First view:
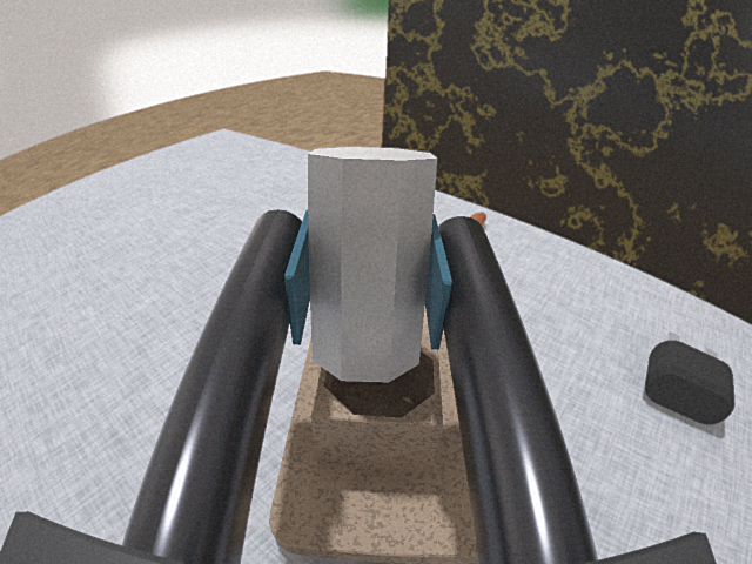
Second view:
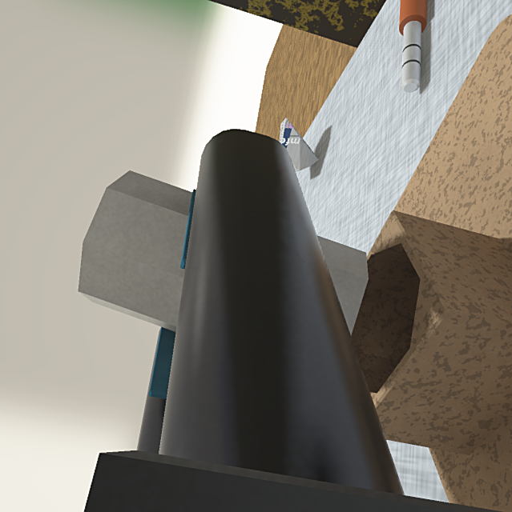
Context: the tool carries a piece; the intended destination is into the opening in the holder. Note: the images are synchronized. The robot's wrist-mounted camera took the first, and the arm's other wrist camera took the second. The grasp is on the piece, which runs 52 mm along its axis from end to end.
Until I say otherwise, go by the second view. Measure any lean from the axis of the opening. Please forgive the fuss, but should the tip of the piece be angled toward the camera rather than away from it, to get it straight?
No
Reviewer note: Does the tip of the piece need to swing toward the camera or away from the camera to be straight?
The tip needs to swing 10.7° away from the camera.
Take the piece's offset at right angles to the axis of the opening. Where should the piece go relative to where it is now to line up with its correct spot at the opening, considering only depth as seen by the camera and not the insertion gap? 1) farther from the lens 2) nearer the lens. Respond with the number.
2
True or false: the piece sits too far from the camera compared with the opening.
True
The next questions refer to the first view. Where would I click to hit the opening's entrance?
[380, 372]
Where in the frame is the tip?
[366, 350]
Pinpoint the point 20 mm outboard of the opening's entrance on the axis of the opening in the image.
[384, 317]
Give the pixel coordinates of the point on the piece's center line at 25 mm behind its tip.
[368, 263]
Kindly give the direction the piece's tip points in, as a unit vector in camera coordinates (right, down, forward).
[-0.04, 0.92, 0.40]
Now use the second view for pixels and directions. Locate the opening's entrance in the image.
[373, 318]
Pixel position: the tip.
[339, 318]
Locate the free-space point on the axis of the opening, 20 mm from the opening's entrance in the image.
[279, 297]
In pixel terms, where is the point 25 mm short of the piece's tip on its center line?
[227, 279]
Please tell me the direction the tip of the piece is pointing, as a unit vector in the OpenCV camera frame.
[0.94, 0.33, -0.03]
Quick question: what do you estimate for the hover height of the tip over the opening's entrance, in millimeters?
5.1
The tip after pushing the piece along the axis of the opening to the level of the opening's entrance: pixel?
[361, 323]
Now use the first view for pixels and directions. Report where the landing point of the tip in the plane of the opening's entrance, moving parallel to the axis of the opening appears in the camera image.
[365, 363]
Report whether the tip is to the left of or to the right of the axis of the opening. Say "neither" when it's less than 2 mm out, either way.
left
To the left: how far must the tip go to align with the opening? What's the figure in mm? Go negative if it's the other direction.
-4.1
